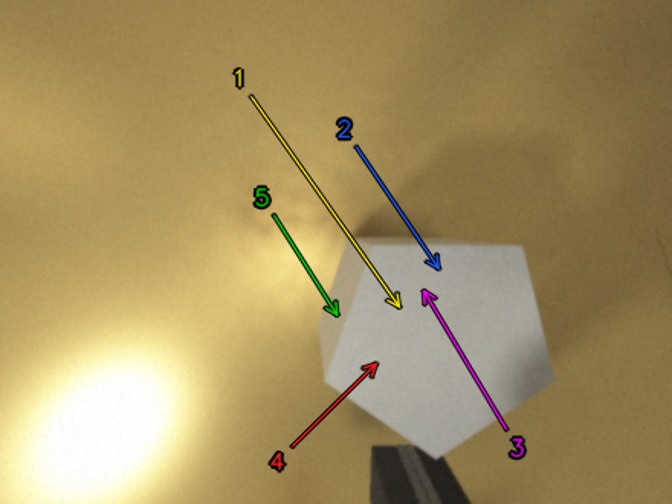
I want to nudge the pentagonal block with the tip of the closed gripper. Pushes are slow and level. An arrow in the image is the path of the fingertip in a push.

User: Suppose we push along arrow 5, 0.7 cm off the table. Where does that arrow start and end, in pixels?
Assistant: From (273, 215) to (337, 314)

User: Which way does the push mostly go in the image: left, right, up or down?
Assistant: down

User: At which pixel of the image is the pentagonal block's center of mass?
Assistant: (411, 318)

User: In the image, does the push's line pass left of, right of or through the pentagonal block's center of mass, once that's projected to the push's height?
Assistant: Left of it

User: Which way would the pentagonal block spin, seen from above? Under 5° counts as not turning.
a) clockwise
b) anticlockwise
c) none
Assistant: b
